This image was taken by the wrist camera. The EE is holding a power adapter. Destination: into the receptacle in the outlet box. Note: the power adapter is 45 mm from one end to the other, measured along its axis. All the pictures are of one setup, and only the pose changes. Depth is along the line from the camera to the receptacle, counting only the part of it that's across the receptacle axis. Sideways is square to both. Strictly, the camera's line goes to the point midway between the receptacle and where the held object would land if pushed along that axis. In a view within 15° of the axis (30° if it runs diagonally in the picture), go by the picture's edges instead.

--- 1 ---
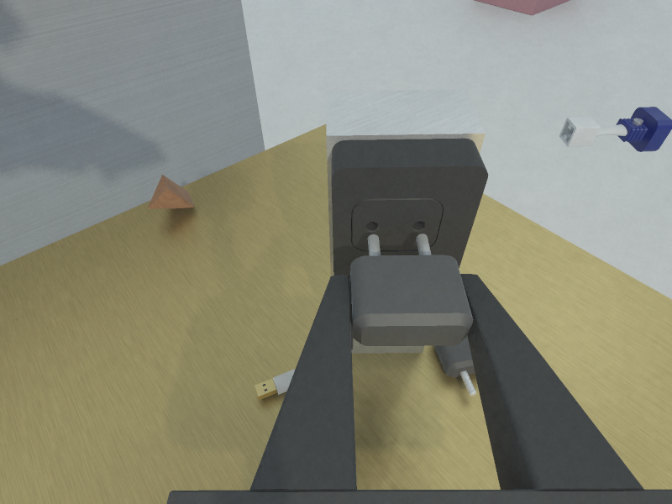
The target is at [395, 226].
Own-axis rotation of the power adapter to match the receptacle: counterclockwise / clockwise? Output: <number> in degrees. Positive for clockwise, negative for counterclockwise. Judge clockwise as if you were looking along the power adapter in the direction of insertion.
0
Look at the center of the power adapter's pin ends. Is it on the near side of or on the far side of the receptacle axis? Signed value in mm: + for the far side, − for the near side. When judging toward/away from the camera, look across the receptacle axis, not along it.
0.0
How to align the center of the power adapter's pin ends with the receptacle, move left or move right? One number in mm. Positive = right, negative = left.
0.0
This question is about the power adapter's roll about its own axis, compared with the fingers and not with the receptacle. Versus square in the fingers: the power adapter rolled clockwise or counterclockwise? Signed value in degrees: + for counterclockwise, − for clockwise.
0
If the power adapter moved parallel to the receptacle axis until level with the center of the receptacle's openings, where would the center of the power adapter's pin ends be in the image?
[395, 226]
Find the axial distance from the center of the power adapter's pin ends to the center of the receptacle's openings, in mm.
6.1 mm

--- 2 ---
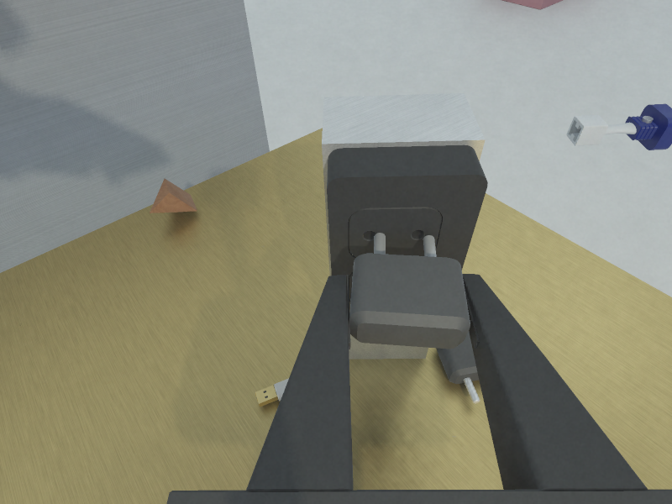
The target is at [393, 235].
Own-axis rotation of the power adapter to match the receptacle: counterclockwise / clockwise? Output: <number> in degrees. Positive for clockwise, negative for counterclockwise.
-1
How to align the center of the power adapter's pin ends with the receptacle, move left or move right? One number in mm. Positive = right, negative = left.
-3.9
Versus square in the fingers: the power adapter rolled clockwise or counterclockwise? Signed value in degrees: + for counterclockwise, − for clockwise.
0
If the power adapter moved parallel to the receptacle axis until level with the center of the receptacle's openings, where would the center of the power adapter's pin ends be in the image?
[403, 235]
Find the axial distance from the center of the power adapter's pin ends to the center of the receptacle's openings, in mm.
1.1 mm

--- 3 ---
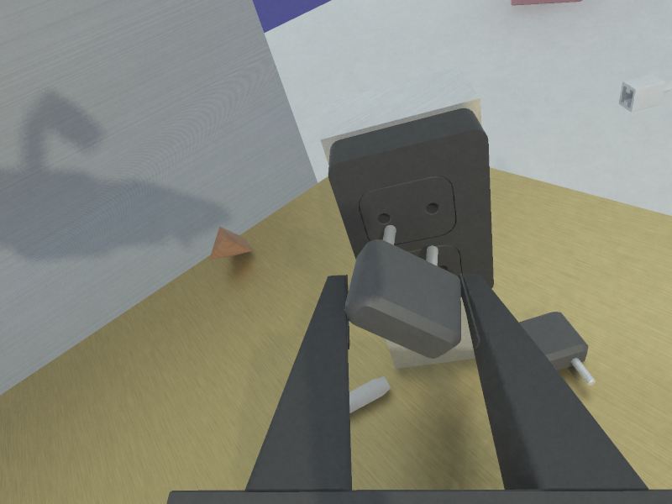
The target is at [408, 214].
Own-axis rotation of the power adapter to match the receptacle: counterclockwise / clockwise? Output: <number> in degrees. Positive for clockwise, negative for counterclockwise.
-40
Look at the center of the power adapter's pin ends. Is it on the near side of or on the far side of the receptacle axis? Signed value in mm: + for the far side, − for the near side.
8.3
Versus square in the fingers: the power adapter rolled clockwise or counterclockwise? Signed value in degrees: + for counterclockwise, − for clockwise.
-25
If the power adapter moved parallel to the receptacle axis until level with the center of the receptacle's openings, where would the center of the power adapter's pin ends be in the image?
[410, 230]
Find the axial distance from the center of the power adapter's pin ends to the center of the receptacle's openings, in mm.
5.3 mm

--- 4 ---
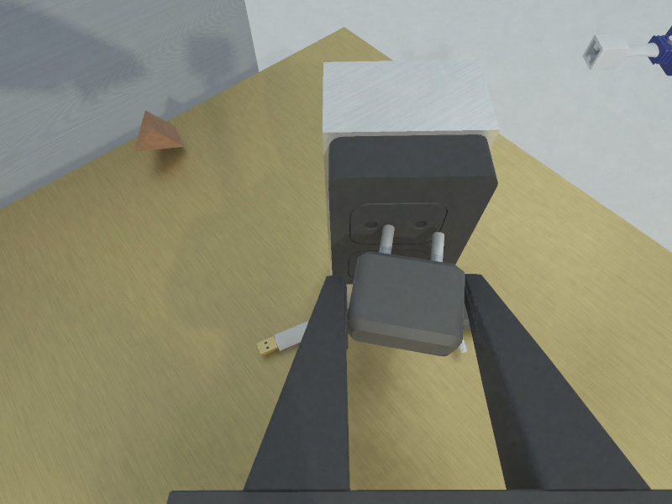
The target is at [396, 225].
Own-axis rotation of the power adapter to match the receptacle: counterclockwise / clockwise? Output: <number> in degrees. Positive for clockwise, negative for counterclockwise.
0
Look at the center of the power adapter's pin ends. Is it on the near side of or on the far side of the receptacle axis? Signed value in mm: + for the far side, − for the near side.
1.4
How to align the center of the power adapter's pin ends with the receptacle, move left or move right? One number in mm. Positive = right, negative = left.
-6.4
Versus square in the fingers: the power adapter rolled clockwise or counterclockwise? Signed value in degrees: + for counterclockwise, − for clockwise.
0
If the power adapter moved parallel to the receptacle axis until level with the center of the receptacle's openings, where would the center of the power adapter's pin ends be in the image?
[413, 225]
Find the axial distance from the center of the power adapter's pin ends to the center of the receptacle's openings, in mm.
2.3 mm

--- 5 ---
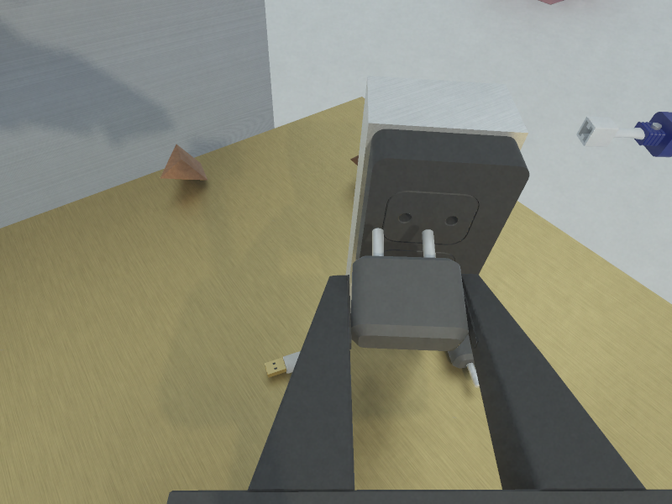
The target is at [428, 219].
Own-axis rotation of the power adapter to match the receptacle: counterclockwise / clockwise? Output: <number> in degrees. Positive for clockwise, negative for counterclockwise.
3
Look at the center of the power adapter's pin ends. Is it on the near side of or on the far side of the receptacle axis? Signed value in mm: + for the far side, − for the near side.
-5.1
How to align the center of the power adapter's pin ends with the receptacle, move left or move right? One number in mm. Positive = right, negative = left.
10.5
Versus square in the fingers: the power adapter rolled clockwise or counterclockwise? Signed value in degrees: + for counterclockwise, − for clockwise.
0
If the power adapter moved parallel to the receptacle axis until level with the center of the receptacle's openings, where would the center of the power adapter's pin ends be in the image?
[401, 214]
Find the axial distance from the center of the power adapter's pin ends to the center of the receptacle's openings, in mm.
9.3 mm

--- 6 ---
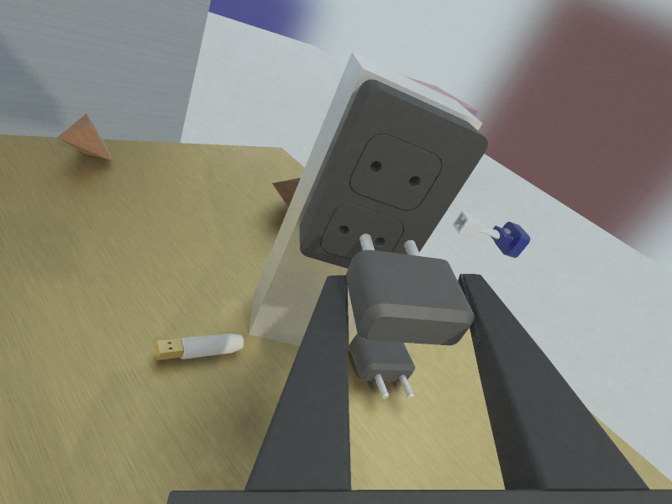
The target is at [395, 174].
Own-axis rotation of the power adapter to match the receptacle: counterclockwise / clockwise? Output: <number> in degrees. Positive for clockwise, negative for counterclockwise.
9
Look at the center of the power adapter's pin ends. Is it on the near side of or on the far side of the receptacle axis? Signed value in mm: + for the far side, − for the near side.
11.1
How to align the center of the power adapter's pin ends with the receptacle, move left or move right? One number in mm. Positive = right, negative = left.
13.1
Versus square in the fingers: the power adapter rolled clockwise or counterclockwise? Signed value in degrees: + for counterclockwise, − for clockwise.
-16
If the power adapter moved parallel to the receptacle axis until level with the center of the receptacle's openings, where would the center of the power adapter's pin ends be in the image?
[376, 207]
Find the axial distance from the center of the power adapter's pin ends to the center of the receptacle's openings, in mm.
27.1 mm
